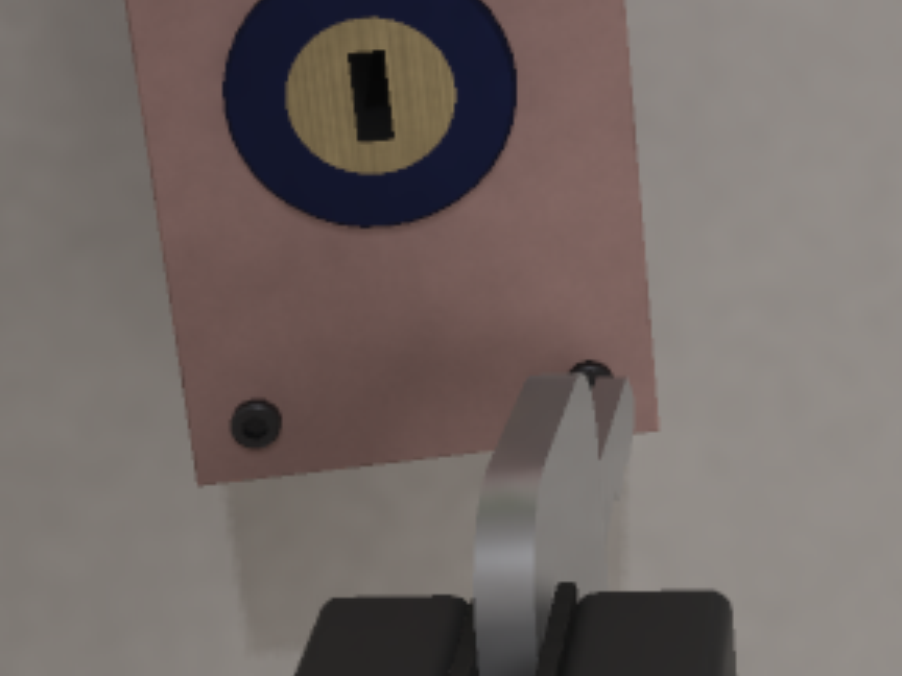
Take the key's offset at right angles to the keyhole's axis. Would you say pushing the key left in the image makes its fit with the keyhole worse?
No
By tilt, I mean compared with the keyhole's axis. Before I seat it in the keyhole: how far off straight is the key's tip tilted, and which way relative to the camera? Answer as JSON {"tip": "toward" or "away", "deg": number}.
{"tip": "away", "deg": 7}
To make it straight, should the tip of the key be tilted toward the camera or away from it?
The tip should be tilted 7° toward the camera.
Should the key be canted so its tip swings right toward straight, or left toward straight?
Left
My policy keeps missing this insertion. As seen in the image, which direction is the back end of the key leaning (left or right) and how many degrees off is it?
Left, 10 degrees
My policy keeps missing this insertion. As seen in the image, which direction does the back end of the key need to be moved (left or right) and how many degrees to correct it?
Right, 10 degrees
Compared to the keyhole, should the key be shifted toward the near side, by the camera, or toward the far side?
Toward the near side, 23.1 mm.
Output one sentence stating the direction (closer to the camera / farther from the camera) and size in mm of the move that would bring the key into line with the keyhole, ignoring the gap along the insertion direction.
Move it 23.1 mm closer to the camera.
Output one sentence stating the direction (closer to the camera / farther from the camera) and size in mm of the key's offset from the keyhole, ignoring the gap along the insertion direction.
The key is 23.1 mm farther from the camera.
